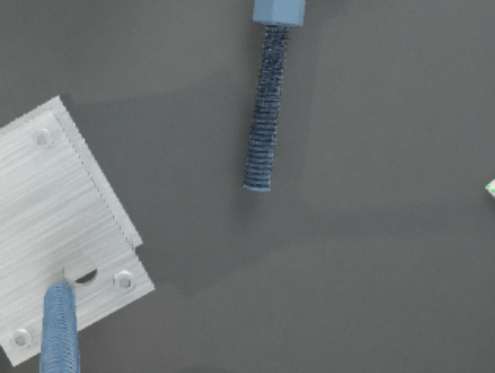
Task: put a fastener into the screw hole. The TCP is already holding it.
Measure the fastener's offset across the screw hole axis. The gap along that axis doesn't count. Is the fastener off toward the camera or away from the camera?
away from the camera
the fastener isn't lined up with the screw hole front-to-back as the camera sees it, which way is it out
back, away from the camera
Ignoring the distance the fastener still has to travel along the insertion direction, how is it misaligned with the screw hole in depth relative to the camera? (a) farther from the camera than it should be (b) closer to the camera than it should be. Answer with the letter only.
a
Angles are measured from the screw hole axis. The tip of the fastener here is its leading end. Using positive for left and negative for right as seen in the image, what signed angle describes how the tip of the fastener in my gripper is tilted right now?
3°
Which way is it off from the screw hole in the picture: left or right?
Left
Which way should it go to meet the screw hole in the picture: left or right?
Right
